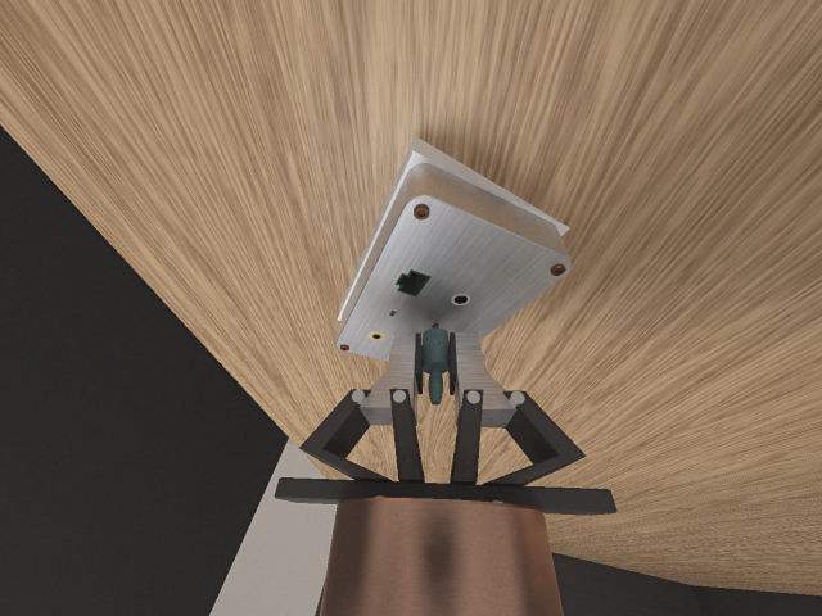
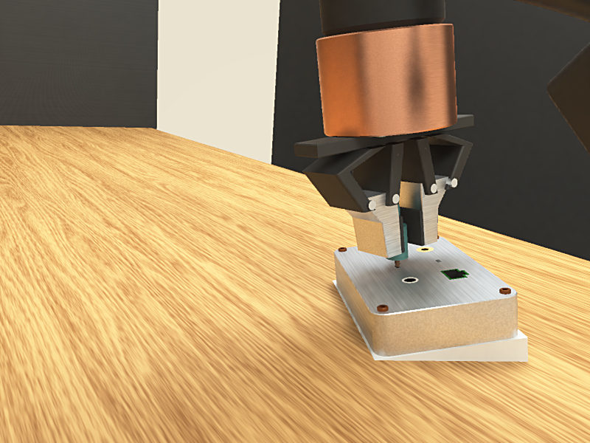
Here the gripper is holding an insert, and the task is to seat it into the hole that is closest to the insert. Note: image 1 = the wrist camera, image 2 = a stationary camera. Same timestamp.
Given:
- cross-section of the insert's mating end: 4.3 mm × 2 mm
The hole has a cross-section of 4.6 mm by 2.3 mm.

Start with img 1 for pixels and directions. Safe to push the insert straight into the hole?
Yes. It's lined up and straight, so guide it straight in.
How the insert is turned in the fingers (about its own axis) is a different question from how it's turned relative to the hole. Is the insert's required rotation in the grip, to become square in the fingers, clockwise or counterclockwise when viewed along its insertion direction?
Counterclockwise
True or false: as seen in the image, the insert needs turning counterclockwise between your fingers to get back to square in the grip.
True
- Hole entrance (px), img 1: (435, 325)
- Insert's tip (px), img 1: (435, 326)
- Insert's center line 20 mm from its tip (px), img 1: (435, 364)
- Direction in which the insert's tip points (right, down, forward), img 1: [0.05, -0.79, 0.61]
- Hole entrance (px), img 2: (397, 266)
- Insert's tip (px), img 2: (397, 266)
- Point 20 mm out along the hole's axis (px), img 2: (395, 229)
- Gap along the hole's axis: 0.0002 m
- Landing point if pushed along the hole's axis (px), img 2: (397, 266)
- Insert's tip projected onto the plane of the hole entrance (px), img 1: (435, 326)
